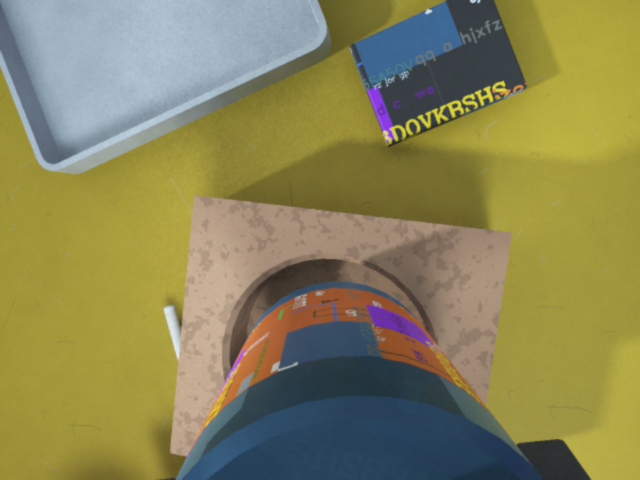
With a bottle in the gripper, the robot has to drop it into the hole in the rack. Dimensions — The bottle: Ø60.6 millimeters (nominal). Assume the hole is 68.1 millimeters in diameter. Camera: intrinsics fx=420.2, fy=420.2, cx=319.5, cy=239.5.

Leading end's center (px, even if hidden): [337, 375]
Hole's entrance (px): [326, 362]
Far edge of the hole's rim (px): [296, 456]
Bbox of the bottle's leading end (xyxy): [247, 287, 427, 460]
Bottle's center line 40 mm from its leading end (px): [345, 453]
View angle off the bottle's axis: 24 degrees
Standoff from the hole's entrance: 6.0 mm
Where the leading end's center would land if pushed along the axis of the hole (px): [339, 368]
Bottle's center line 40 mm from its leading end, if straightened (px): [318, 444]

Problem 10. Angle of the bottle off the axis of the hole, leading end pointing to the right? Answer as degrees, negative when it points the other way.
-9

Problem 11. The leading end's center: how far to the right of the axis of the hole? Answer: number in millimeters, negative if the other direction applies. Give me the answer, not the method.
4.5

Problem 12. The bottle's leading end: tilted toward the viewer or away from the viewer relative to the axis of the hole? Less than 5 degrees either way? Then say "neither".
neither
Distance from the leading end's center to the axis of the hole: 4.6 mm
